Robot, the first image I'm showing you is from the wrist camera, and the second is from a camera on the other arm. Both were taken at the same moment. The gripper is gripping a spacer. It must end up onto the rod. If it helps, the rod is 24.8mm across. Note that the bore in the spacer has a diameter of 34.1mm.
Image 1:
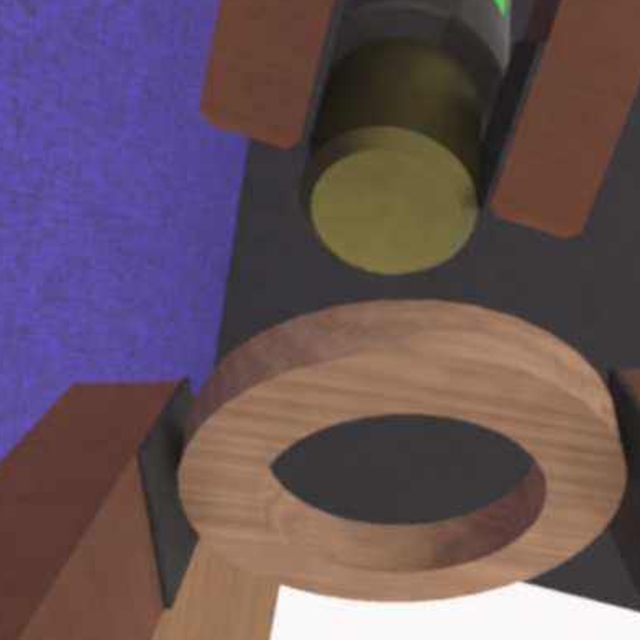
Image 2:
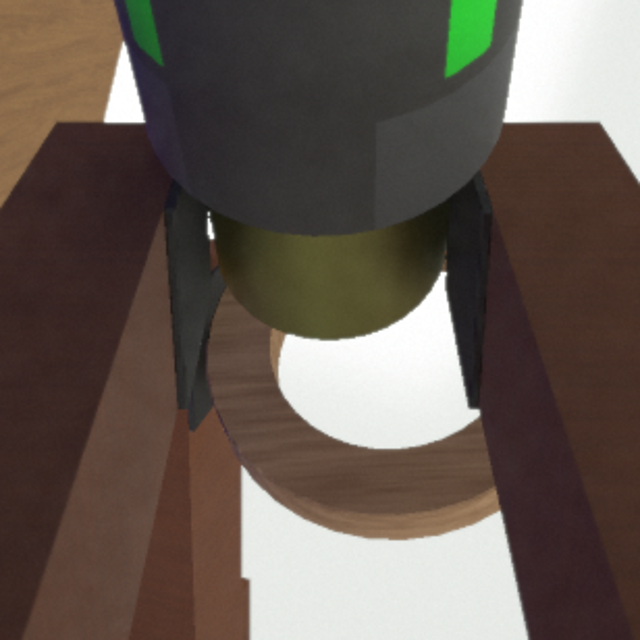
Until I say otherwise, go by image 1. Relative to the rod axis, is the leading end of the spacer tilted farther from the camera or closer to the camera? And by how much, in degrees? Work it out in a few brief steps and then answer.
Leading end at (402, 453)
10 mm back along its center line: (403, 521)
If it were straight, that would be at (394, 522)
The difference has a component of 0.9 px closer to the camera
At about 4.42 px/mm, that's 0.9 / 4.42 = 0.2 mm
Its tail end leans asin(0.2 / 10) = 1° that way, so its leading end points farther from the camera
Answer: 1° farther

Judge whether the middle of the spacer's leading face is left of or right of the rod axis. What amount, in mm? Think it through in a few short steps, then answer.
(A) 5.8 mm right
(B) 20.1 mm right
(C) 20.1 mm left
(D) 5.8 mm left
Leading end at (402, 453), rod at (386, 216)
Gap along the axis ≈ 33.0 mm
Pushed straight on, it lands at (421, 271)
Its miss has a component of 41.2 px right
Scale that way ≈ 7.05 px/mm
Offset = 41.2 / 7.05 = 5.8 mm
Answer: A

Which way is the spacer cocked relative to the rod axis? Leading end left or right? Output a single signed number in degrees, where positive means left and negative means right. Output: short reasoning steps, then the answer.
Leading end at (402, 453)
10 mm back along its center line: (403, 521)
If it were straight, that would be at (394, 522)
The difference has a component of 8.8 px right
At about 8.51 px/mm, that's 8.8 / 8.51 = 1.0 mm
Its tail end leans asin(1.0 / 10) = 6° that way, so its leading end points left
Answer: 6

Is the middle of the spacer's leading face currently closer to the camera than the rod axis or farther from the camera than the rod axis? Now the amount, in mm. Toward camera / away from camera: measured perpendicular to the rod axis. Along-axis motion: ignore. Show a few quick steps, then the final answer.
Image 1: leading end at (402, 453), rod at (386, 216)
Image 2: leading end at (391, 334), rod at (331, 250)
Let g be the gap along the axis, d the offset away from image 1's camera, and s the offset to the right in image 1
s ≈ 5.9 mm
In image 1 it looks 27.7 mm out along the axis: 0.63 g + 0.78 d - 0.03 s = 27.7
In image 2 it looks 12.1 mm out along the axis: 0.56 g - 0.81 d + 0.18 s = 12.1
Solving: g = 32.9 mm, d = 9.1 mm
Answer: 9.1 mm farther
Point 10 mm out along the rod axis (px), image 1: (379, 265)
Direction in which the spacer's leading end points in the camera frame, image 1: [-0.03, -0.81, 0.59]
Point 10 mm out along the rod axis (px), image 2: (333, 297)
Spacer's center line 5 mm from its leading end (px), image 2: (394, 353)
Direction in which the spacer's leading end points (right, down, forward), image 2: [-0.12, -0.62, -0.78]
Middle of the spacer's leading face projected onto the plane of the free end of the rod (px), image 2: (397, 191)
